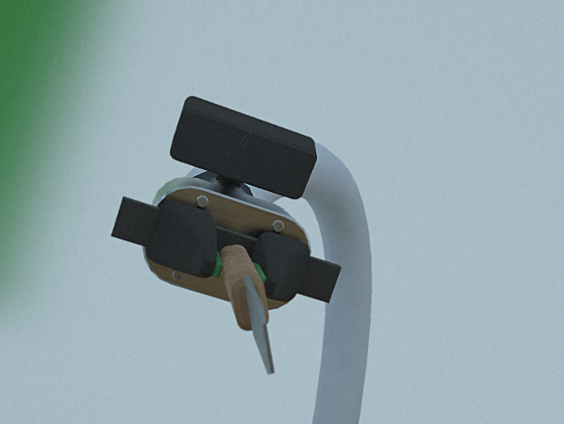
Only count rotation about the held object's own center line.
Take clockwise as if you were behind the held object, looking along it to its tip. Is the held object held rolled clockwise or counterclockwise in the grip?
Clockwise
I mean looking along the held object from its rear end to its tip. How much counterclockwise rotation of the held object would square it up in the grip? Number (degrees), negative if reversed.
28.0
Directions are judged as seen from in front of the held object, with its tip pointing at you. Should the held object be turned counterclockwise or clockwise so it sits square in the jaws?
Clockwise
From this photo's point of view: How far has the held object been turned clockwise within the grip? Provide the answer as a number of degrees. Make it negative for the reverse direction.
-28.0
